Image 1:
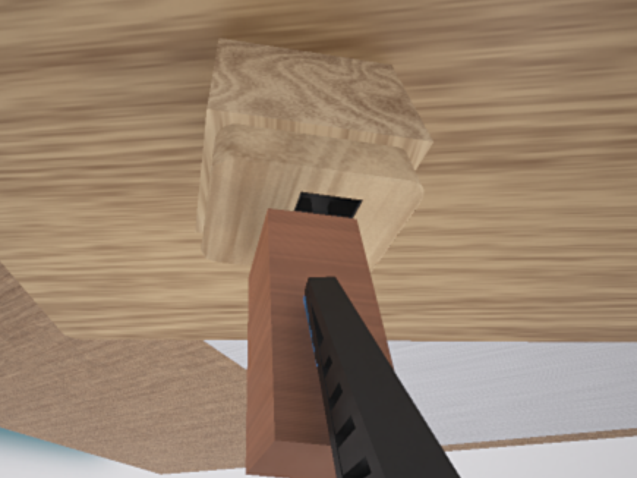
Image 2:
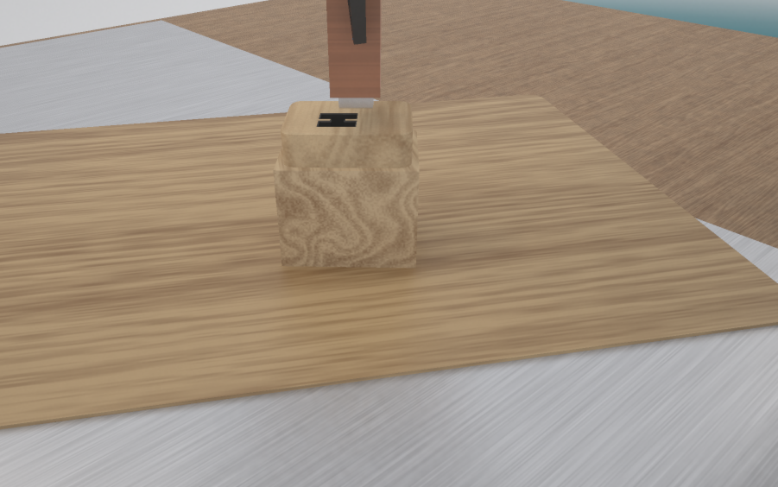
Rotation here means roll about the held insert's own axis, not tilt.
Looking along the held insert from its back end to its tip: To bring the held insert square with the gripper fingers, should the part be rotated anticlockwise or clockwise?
Anticlockwise

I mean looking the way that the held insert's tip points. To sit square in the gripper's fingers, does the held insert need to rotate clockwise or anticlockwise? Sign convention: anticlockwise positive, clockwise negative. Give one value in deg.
8

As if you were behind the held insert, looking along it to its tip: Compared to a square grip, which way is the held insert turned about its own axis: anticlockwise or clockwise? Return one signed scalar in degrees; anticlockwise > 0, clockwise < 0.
-8

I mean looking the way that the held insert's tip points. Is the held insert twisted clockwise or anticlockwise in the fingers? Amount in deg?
8° clockwise
